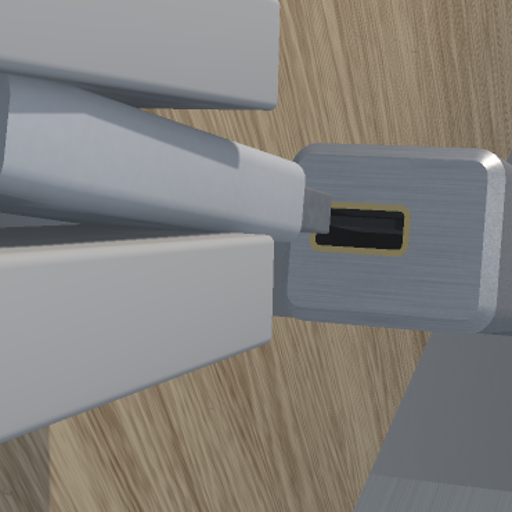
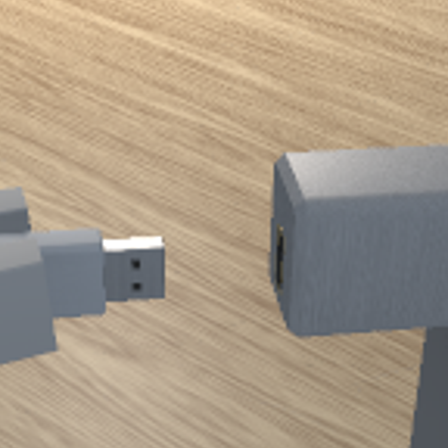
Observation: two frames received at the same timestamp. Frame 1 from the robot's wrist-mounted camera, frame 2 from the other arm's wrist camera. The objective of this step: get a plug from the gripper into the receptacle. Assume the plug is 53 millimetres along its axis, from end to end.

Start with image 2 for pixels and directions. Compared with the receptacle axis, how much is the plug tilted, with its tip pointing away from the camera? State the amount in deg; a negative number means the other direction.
0
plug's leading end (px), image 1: (282, 211)
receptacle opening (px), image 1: (359, 228)
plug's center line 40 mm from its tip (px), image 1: (47, 158)
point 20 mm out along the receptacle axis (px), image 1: (296, 214)
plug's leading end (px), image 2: (164, 267)
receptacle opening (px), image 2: (279, 259)
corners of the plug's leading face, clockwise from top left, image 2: (162, 236), (165, 247), (165, 299), (163, 286)
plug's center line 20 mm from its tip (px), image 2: (62, 274)
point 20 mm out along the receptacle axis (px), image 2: (181, 266)
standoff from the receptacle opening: 23 mm
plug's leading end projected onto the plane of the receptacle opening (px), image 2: (279, 260)
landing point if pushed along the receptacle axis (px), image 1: (359, 228)
